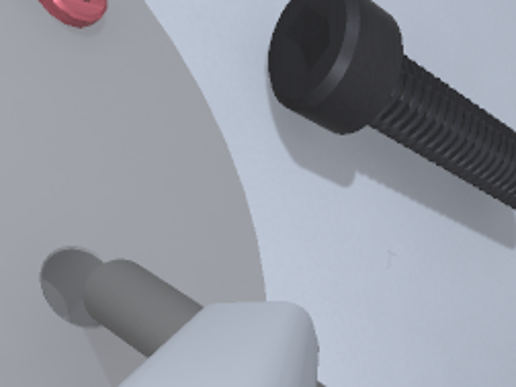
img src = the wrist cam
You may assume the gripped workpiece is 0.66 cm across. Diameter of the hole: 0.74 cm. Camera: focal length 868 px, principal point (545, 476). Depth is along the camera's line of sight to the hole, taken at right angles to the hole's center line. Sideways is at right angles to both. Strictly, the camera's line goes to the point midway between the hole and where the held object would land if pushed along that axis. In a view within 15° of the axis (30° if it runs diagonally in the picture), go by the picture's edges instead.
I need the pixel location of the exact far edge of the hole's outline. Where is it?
(115, 274)

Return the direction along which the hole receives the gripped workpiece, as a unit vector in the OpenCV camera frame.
[-0.83, 0.11, 0.55]

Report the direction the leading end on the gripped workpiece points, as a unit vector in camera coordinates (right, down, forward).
[-0.77, -0.47, 0.43]

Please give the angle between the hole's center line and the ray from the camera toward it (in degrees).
33

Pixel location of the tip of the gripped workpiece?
(118, 292)

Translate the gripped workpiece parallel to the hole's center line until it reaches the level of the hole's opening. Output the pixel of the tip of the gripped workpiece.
(97, 301)

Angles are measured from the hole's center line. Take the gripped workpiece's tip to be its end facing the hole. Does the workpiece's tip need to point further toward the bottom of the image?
Yes

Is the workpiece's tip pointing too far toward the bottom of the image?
No

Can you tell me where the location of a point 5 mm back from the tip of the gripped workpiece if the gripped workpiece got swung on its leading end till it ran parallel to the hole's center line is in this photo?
(148, 280)

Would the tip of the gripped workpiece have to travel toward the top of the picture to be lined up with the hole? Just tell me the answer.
Yes

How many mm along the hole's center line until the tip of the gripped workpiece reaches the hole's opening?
3.6 mm
